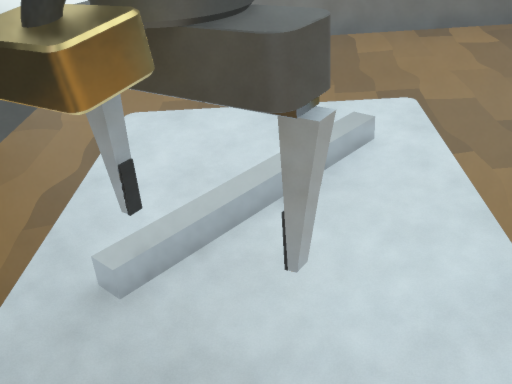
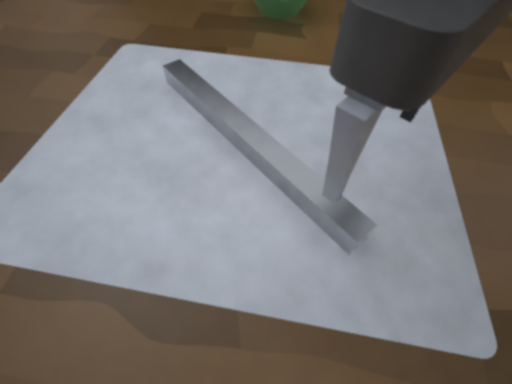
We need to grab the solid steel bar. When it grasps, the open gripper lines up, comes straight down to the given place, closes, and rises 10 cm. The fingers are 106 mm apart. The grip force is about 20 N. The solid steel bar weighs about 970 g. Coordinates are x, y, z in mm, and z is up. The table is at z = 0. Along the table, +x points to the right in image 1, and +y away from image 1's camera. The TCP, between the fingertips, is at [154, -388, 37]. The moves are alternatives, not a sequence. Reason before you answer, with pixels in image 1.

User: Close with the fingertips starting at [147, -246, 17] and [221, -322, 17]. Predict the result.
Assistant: Open fingertips: [214, 157] and [318, 200]
Their height above the table: 17 mm
Way in: clear.
The fingers overlap it by 4 mm from their tips.
Width at the pads: 22 mm
Once gripped, the pads press on it head-on.
Weight: about 970 g
Center of mass: [262, 185], 1 mm horizontally from the middle of where it's gripped
The pads can hold that.
Answer: It's held firmly, and lifts cleanly.

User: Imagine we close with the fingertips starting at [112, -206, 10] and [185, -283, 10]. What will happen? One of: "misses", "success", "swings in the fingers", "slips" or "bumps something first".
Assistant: Open fingertips: [177, 147] and [264, 184]
Their height above the table: 10 mm
Way in: a finger hits the solid steel bar at [269, 169].
Answer: bumps something first
